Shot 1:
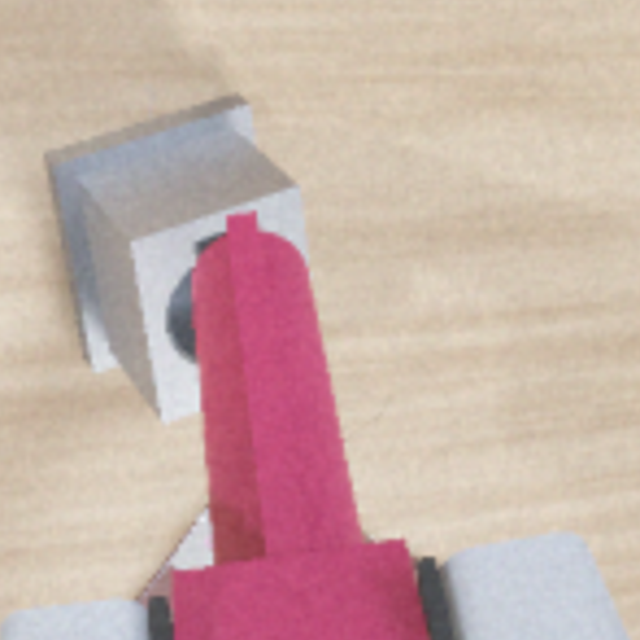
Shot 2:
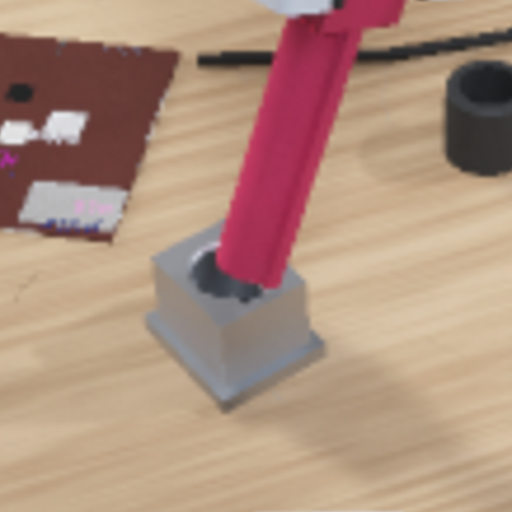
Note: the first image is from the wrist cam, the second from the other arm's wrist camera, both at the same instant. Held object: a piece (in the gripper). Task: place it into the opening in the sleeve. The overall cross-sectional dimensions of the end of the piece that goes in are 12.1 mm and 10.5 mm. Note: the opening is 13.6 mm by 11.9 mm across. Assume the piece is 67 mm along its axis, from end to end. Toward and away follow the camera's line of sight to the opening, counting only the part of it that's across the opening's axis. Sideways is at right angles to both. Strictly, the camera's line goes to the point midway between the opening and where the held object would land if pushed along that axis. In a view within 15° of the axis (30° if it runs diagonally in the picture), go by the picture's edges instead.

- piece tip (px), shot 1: (250,280)
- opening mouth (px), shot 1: (230,307)
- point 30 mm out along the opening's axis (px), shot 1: (384,476)
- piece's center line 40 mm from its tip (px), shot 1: (290,571)
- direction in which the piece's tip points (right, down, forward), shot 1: [0.00, -0.36, 0.93]
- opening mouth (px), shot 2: (228,268)
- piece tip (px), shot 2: (247,264)
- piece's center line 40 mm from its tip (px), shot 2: (315,45)
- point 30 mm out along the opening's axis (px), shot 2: (215,129)
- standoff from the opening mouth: 0.60 cm
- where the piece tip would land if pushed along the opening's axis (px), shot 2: (249,290)
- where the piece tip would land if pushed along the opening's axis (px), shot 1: (223,252)
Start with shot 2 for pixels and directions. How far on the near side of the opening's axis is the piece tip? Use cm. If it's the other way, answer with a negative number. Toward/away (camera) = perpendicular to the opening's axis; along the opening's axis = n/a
0.52
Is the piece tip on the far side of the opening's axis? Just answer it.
no
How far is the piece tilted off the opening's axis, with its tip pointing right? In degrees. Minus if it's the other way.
-18
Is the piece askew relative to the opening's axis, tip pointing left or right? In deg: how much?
left, 18 degrees
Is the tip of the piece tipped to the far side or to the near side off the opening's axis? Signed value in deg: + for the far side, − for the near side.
-10
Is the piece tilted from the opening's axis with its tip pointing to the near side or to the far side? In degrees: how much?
near side, 10 degrees
